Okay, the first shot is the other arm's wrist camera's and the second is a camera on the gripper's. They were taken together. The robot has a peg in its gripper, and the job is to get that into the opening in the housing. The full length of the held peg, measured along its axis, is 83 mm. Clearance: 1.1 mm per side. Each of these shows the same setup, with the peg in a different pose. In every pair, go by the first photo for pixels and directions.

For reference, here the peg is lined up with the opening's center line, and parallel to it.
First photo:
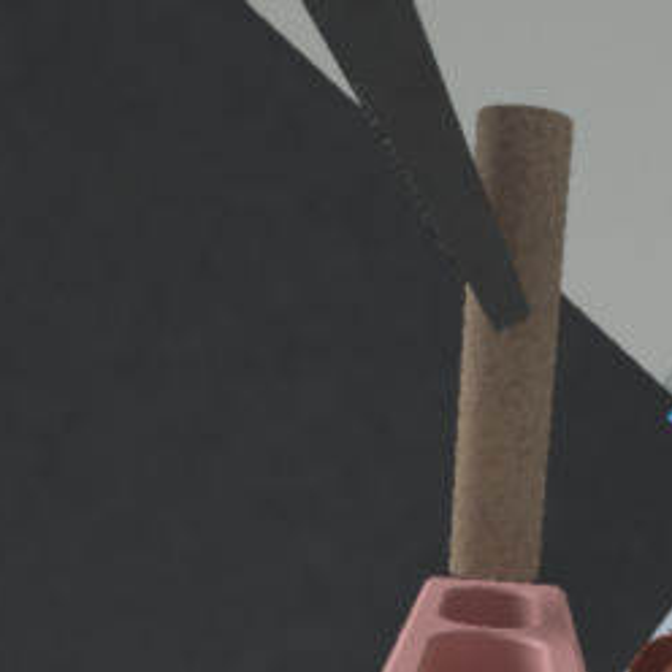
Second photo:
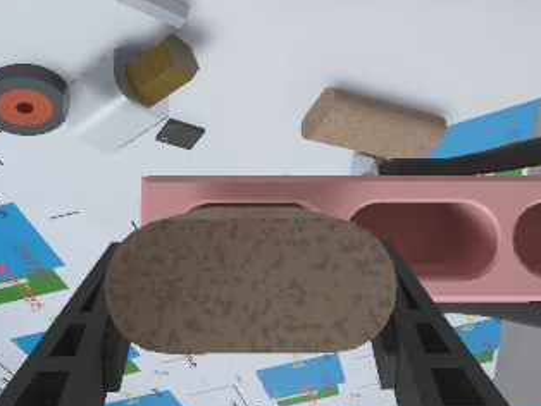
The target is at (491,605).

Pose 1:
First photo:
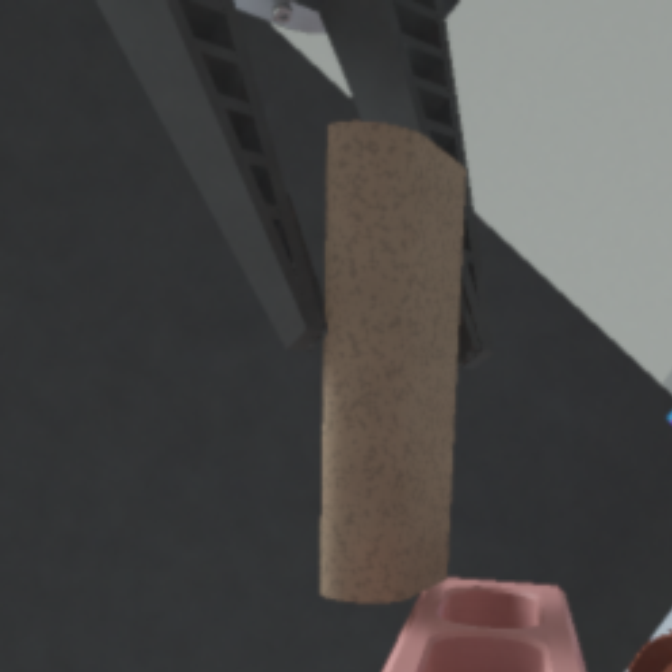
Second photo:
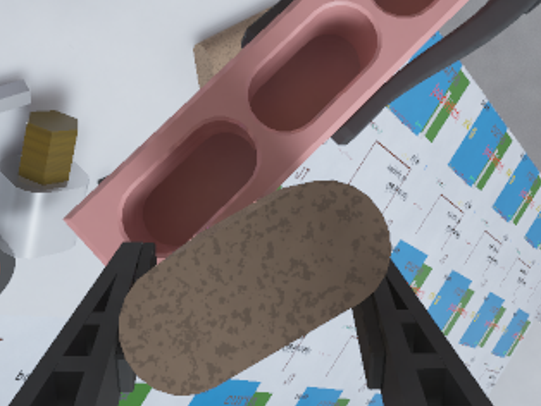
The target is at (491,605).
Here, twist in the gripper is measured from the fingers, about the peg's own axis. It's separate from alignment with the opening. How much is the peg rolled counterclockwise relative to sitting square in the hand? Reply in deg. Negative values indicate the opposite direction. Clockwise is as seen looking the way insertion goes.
29
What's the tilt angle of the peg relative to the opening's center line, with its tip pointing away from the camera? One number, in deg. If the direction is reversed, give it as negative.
0
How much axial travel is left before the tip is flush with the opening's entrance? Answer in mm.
3 mm

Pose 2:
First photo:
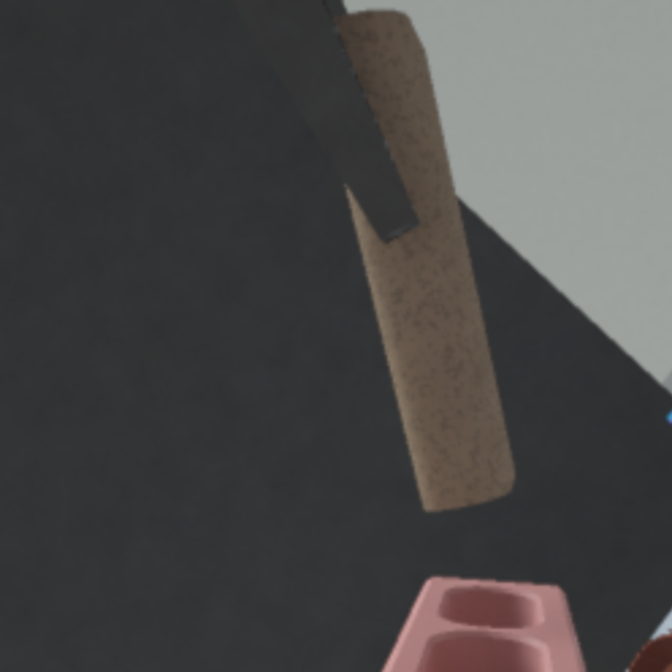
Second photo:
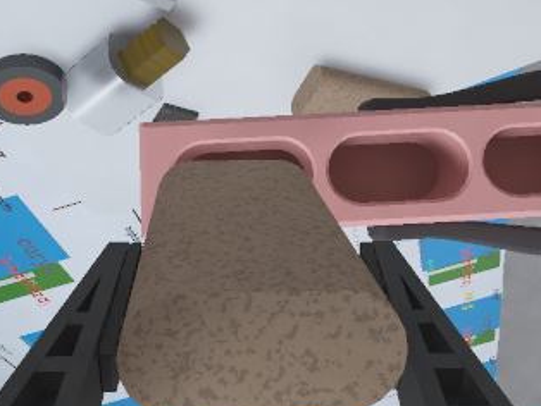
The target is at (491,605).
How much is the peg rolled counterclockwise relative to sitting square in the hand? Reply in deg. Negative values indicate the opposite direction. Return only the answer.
-1
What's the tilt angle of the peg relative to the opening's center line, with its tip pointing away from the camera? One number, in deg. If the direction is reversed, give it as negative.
3
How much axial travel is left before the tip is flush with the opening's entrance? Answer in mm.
24 mm

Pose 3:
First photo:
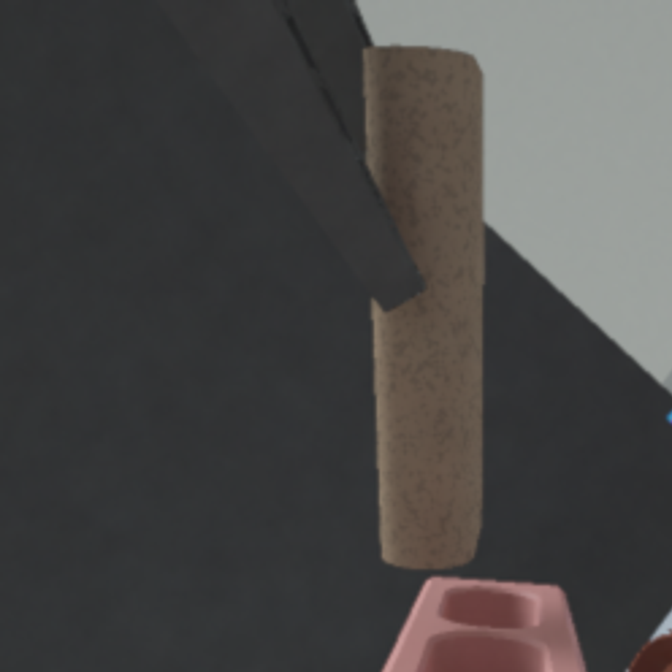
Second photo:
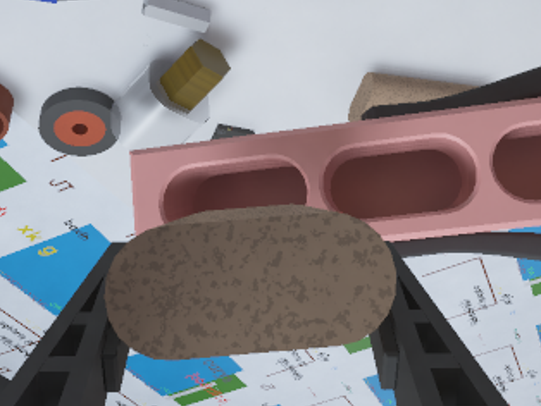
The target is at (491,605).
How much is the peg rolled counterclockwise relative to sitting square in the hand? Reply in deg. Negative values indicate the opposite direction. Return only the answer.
4
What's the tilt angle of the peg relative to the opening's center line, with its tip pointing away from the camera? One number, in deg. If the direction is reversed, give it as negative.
10
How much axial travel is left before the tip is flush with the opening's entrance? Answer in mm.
14 mm

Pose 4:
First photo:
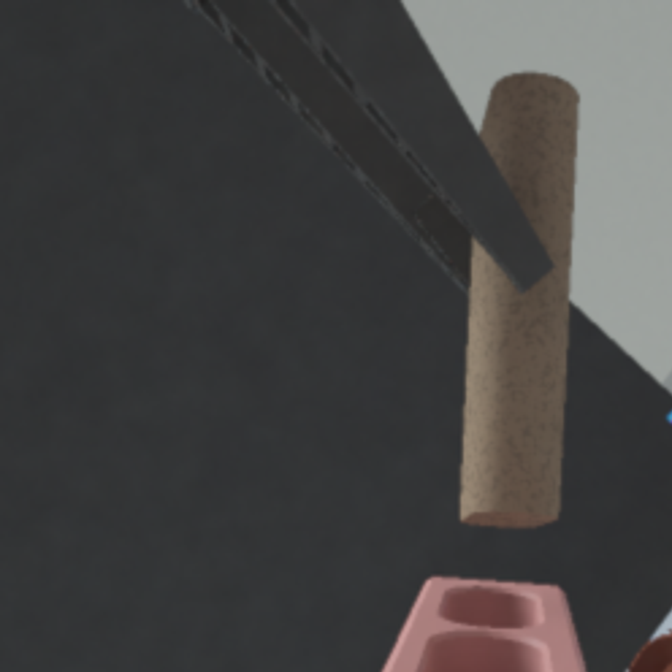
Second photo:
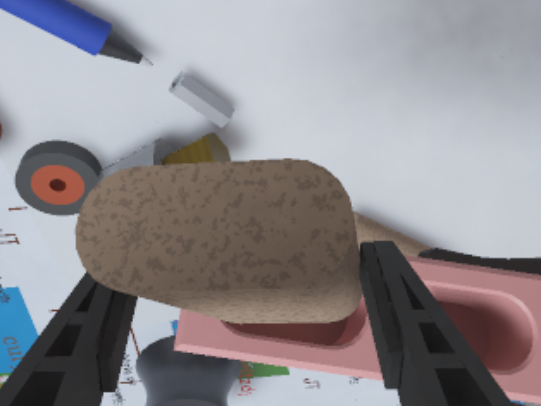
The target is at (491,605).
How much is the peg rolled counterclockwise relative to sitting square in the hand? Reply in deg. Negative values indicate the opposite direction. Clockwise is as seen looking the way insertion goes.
0
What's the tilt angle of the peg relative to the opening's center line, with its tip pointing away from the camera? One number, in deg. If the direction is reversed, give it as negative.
-11
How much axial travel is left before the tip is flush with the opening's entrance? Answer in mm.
18 mm
